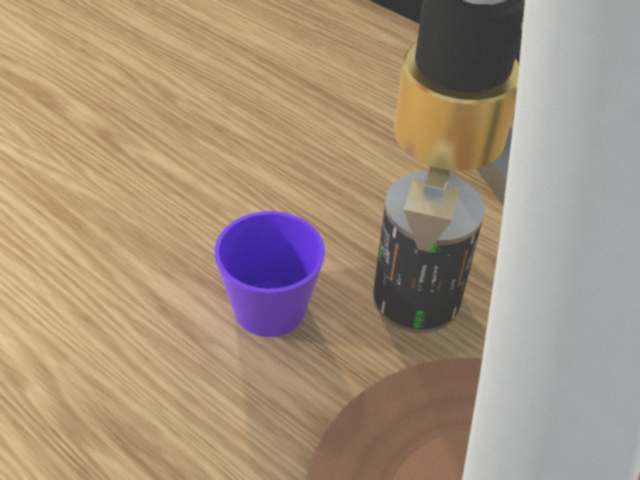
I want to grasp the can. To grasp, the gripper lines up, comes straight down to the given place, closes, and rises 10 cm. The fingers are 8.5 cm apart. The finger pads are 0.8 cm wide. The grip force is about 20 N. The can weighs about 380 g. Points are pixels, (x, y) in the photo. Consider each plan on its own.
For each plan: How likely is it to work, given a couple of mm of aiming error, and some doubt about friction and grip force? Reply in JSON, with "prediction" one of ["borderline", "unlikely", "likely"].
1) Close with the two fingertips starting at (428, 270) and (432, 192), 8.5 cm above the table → {"prediction": "likely"}
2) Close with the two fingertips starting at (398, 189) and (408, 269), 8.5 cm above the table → {"prediction": "borderline"}
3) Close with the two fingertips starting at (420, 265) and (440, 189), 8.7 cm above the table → {"prediction": "likely"}
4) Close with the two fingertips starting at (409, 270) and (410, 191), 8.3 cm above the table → {"prediction": "likely"}
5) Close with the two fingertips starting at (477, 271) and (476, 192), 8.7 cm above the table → {"prediction": "unlikely"}
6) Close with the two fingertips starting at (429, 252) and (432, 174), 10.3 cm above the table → {"prediction": "likely"}
